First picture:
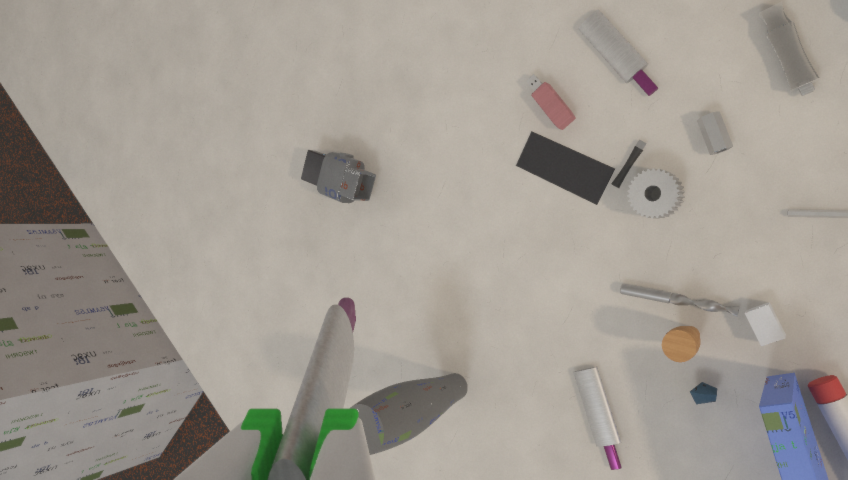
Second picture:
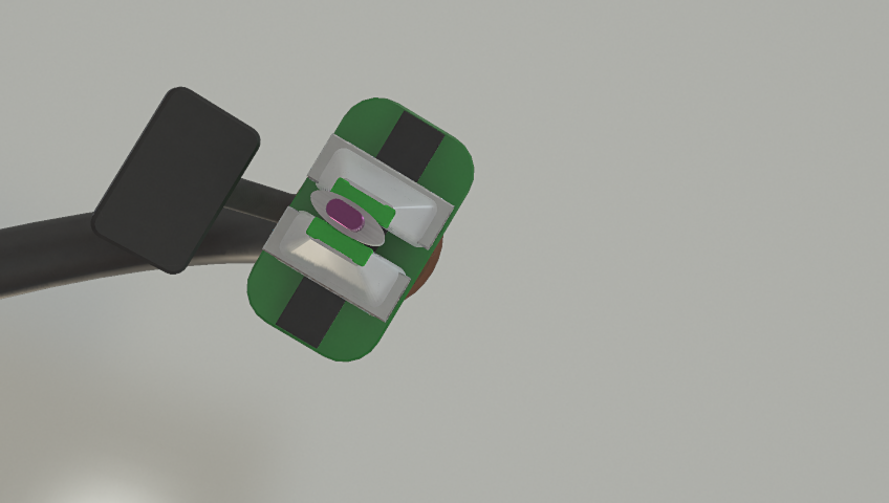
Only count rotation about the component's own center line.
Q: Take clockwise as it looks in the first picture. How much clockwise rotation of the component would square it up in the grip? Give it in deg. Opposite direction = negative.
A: 3
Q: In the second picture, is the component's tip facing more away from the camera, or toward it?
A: Toward
